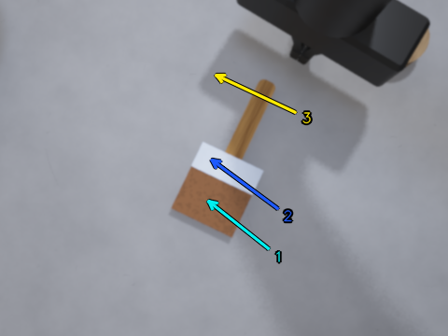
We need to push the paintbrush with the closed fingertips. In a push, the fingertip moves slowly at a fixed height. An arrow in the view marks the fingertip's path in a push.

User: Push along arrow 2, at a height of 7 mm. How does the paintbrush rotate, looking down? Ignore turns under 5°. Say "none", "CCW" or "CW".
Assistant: CW
